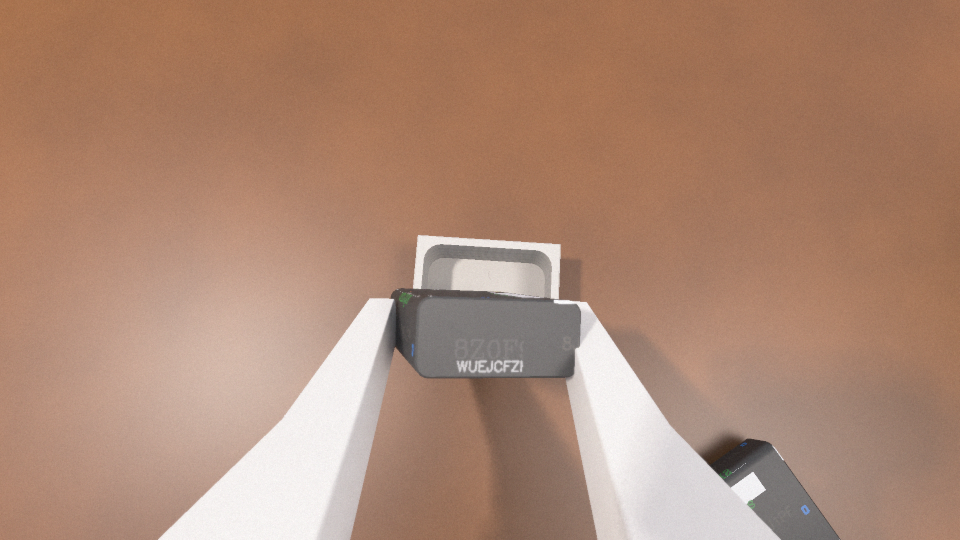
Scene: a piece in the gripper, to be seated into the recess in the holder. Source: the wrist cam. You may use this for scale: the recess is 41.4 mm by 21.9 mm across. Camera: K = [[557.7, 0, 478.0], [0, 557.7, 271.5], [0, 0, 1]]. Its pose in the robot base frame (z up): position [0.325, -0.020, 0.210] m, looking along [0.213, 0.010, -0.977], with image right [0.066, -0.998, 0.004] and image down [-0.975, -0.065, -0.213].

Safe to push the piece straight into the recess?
Not yet. Tilt the piece's tail end 15° to the left and 12° toward the top of the picture, pivoting on its bottom. Twist it 3° clockwise, as seen from its tail end. Move the piece 11 mm to the right and 13 mm toward the top of the picture. Then slide it straight in.
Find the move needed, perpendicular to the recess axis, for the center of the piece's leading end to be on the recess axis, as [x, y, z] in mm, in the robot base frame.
[14.2, -10.0, 0.0]
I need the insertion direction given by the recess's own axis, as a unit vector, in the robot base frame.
[0.00, 0.00, -1.00]
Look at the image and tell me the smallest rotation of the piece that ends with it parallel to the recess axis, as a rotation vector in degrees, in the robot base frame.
[-16, 11, 0]
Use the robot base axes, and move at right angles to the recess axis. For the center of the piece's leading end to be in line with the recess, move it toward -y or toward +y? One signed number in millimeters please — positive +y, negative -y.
-10
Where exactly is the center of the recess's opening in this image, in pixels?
(486, 280)
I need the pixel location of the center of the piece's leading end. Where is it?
(450, 318)
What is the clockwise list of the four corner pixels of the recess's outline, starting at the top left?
(425, 243), (552, 251), (549, 318), (419, 309)
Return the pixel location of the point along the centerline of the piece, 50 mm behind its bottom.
(500, 338)
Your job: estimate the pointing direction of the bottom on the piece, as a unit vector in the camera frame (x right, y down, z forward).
[-0.26, 0.00, 0.97]
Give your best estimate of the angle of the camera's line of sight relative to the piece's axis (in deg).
13°
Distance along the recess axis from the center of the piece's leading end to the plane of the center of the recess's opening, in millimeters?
Unclear when looking along the axis: probably 0 to 14 mm. A side view would settle it.
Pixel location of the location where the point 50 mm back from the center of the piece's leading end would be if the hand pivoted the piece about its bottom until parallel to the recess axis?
(440, 286)
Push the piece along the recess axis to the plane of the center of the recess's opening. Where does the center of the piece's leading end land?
(452, 321)
